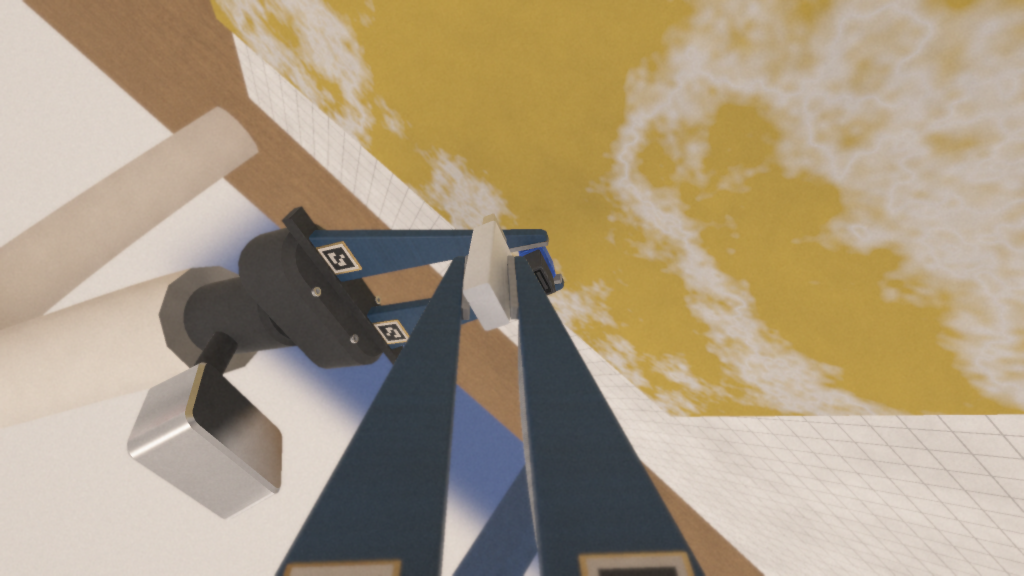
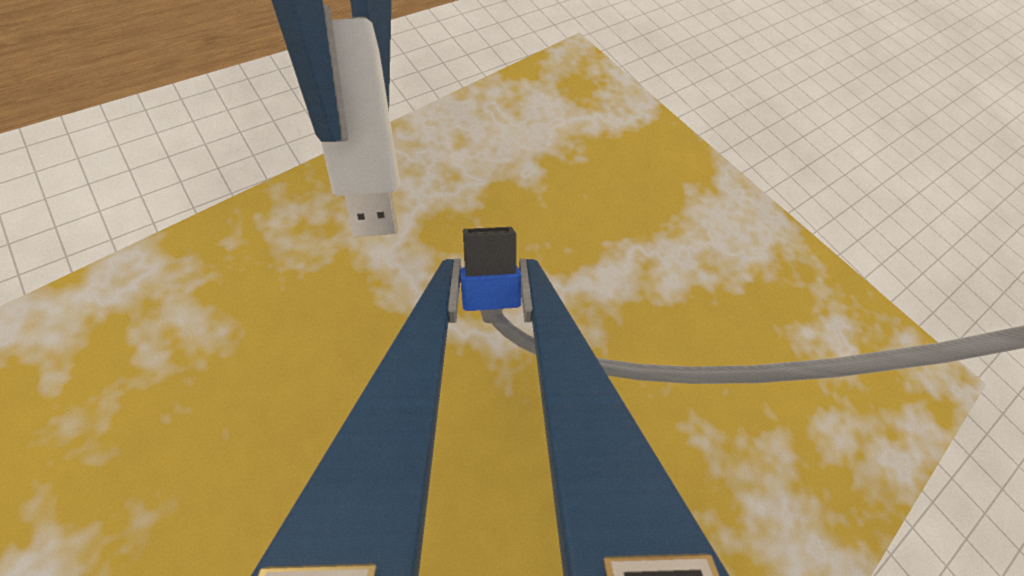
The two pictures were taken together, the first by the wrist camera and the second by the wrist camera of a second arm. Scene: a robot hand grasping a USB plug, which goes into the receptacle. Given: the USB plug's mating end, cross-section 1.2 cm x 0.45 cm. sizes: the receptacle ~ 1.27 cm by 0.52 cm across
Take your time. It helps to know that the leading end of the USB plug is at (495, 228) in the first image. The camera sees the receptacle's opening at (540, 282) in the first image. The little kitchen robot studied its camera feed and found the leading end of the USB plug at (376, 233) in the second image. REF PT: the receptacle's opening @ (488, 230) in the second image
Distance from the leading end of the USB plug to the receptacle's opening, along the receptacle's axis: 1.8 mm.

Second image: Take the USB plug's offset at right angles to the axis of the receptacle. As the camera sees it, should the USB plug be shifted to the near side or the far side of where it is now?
the far side
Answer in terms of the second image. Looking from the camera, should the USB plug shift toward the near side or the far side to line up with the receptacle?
Far side
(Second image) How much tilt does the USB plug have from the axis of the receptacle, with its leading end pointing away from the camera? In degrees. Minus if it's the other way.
2
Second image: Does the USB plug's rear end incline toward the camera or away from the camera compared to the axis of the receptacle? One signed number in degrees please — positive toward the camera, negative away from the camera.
2
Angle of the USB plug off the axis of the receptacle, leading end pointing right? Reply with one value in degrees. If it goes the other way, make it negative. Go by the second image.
3
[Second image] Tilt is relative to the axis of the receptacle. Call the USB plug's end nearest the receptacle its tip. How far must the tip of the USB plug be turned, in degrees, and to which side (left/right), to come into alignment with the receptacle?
3 degrees, left
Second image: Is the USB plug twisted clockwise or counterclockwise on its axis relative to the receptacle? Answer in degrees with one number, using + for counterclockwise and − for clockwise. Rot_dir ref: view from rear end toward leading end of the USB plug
-3
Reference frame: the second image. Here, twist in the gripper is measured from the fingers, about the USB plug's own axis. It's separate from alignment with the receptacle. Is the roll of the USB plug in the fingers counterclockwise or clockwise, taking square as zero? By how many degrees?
Counterclockwise, 24°
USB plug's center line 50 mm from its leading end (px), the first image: (487, 305)
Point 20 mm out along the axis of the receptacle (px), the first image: (545, 312)
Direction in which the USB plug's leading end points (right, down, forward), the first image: [0.02, -0.56, 0.83]
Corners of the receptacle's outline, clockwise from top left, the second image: (467, 229), (508, 227), (510, 231), (468, 233)
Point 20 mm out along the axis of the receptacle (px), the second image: (486, 162)
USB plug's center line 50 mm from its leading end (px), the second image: (336, 27)
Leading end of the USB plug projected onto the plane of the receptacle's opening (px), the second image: (377, 240)
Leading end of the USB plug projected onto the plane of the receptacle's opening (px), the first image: (495, 226)
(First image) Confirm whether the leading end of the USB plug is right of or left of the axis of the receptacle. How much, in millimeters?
Left, 16 mm
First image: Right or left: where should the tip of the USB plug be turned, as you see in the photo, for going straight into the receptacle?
left
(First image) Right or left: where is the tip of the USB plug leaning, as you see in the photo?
right
